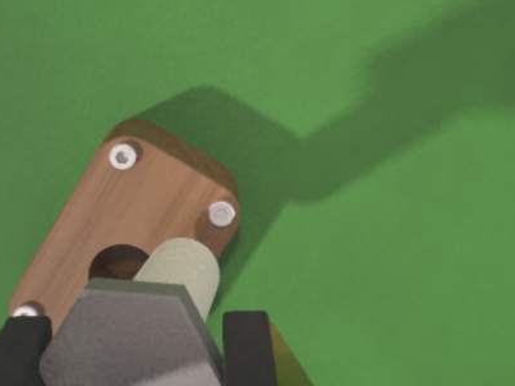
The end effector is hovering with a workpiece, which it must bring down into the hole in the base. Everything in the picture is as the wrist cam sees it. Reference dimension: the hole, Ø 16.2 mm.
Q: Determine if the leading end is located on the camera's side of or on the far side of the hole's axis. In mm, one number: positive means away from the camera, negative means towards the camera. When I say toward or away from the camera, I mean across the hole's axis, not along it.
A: -8.3

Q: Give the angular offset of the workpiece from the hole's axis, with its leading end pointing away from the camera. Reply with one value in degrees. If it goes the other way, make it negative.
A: 7

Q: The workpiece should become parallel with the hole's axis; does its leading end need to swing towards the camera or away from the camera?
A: towards

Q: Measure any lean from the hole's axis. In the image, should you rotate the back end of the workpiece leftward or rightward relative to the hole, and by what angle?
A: Rightward, 9°

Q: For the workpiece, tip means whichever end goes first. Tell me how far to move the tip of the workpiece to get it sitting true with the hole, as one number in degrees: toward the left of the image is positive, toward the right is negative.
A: 9°
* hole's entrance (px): (123, 277)
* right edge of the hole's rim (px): (157, 283)
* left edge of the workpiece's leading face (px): (152, 265)
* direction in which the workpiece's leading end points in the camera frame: [0.15, -0.04, 0.99]
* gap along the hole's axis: 9.5 mm
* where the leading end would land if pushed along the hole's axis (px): (185, 254)
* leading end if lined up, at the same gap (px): (117, 296)
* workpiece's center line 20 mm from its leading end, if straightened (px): (179, 320)
